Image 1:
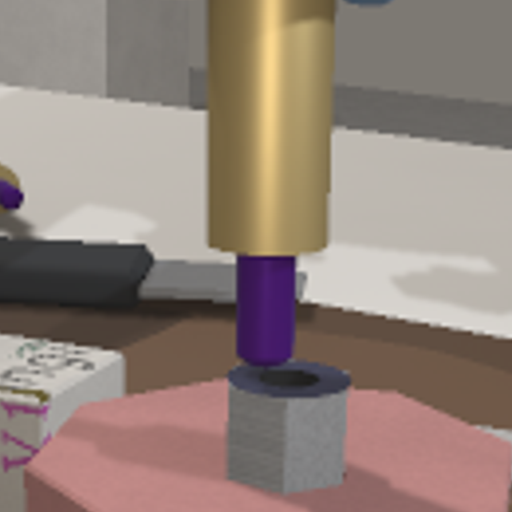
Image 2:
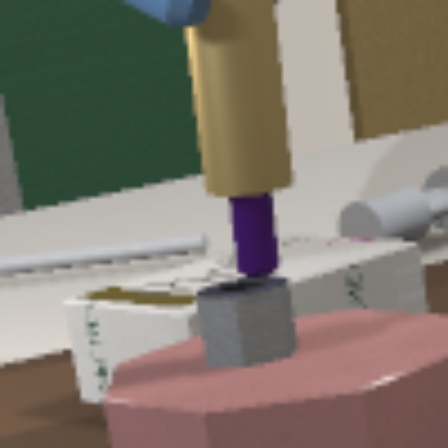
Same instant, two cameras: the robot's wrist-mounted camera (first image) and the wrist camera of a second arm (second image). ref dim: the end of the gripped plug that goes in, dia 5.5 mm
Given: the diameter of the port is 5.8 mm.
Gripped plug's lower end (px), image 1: (264, 362)
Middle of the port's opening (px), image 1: (289, 378)
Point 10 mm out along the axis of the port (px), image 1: (293, 273)
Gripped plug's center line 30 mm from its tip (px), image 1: (271, 24)
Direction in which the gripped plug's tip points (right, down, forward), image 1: [-0.03, 0.92, 0.40]
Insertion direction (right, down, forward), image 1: [-0.04, 0.90, 0.44]
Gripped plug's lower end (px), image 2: (259, 273)
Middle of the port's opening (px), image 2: (242, 287)
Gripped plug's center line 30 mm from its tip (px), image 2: (232, 32)
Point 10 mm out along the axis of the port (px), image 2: (229, 209)
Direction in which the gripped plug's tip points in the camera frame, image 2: [0.09, 0.92, 0.37]
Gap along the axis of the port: 1.1 mm
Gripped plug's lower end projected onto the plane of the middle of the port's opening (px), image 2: (260, 282)
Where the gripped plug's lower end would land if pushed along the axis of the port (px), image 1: (264, 373)
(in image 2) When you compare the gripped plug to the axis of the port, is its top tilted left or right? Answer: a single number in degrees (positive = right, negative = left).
2
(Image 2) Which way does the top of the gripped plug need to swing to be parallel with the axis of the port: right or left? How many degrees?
Left, 2°
